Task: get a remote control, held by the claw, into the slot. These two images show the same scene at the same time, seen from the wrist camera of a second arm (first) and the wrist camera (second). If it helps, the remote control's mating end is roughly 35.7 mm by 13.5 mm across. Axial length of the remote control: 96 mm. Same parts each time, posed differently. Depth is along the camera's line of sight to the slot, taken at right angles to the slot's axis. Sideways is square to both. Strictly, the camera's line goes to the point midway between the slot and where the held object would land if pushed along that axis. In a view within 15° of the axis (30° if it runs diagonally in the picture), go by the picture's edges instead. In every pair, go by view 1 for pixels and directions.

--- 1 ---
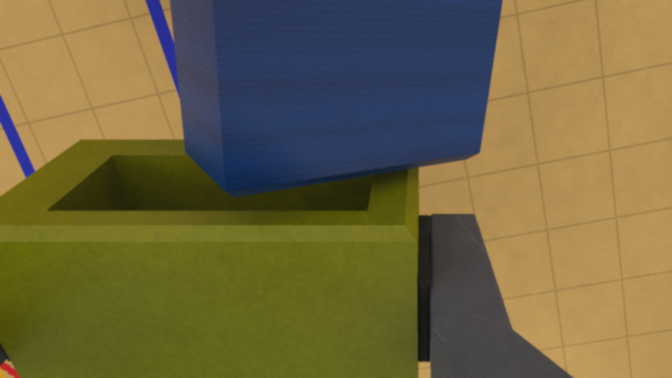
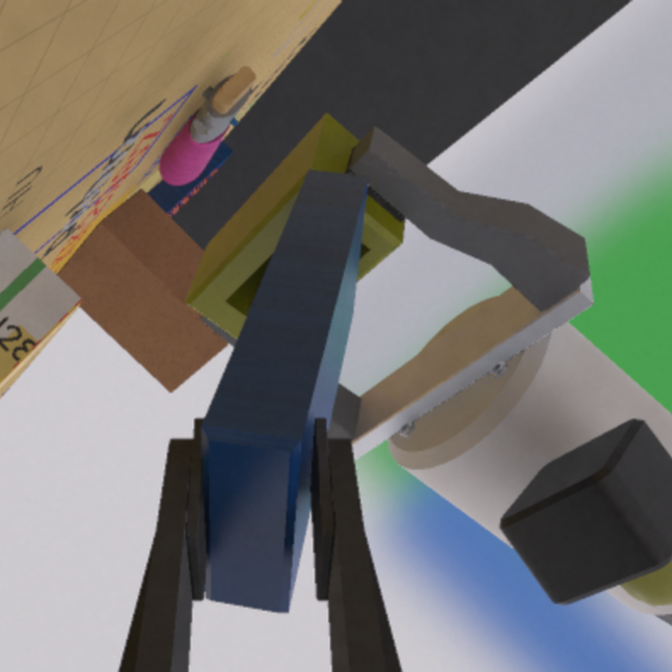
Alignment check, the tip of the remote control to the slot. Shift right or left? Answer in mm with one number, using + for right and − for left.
-15.2
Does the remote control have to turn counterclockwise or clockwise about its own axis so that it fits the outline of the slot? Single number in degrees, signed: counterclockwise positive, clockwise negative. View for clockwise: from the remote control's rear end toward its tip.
-37.3
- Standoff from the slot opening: 2.5 mm

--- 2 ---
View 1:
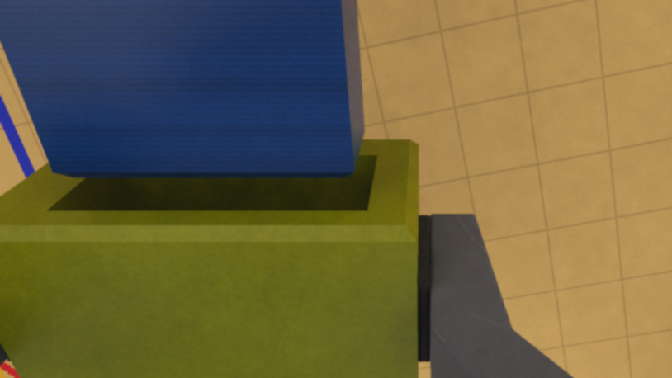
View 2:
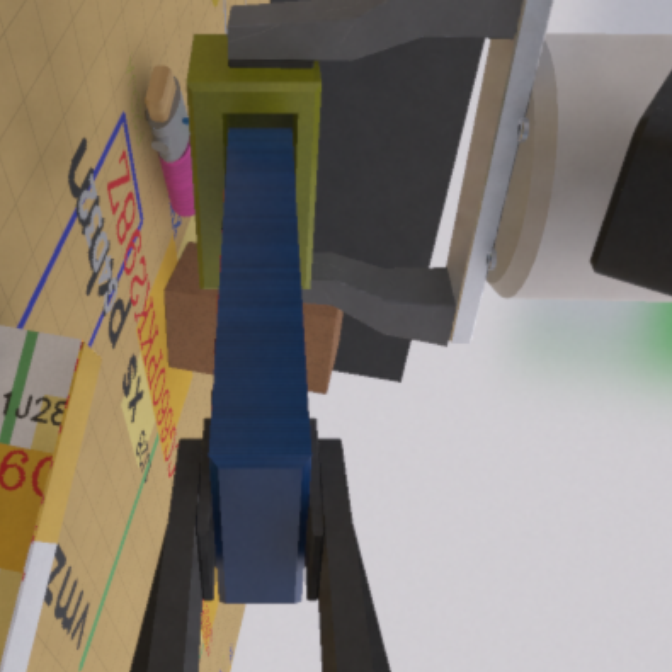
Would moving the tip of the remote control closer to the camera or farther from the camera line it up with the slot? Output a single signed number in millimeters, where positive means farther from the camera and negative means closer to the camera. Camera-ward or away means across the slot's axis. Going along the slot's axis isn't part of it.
0.0
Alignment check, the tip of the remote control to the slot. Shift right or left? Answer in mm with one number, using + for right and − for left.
0.0
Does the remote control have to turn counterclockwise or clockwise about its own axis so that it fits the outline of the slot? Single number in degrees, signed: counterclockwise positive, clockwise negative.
0.0
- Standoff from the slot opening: 3.1 mm

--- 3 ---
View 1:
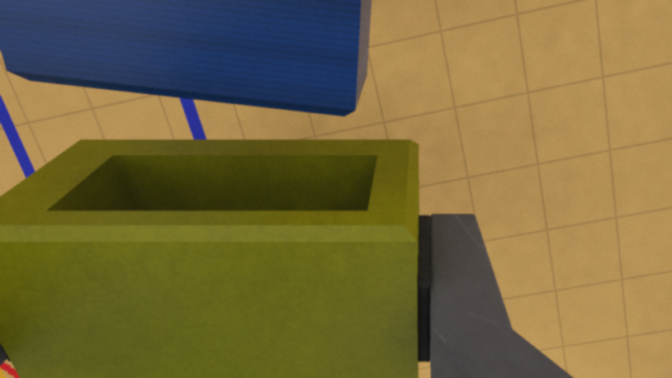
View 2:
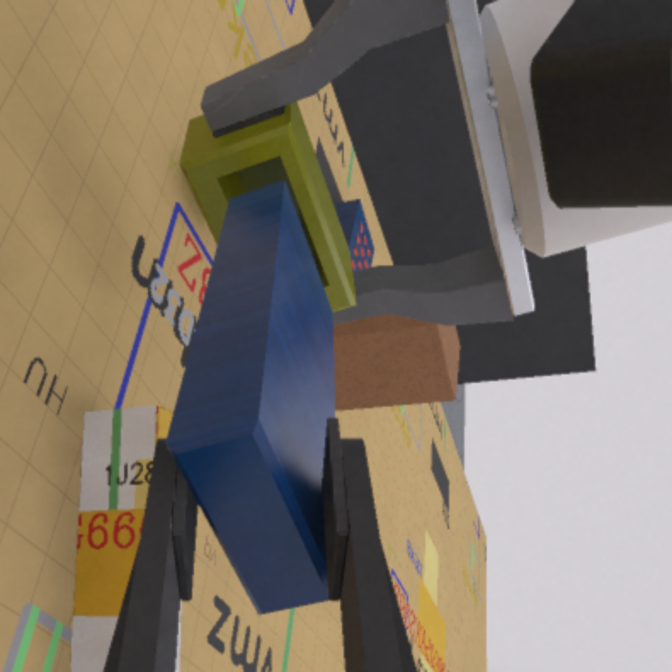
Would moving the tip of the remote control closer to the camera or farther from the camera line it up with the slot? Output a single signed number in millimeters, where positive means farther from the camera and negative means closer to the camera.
2.6
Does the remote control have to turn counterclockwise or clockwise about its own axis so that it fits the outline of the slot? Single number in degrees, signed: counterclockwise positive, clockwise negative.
0.1
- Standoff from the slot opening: 13.6 mm

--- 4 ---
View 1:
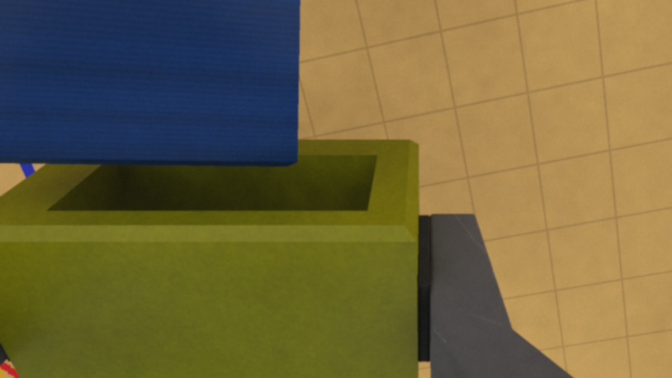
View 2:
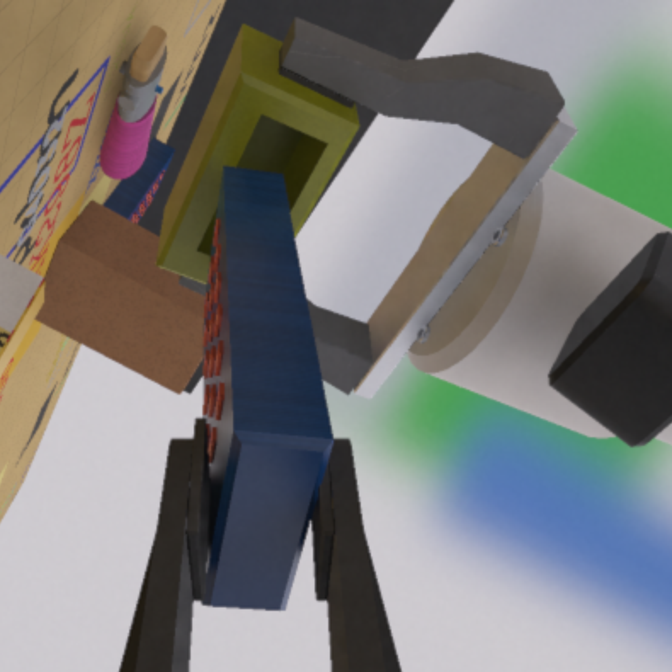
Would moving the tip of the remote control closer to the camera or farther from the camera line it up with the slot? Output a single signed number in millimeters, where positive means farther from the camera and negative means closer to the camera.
-4.3
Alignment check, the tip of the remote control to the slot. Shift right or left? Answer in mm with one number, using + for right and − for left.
8.0
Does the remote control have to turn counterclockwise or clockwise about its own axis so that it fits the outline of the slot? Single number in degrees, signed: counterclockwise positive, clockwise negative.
-15.1
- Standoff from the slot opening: 4.6 mm
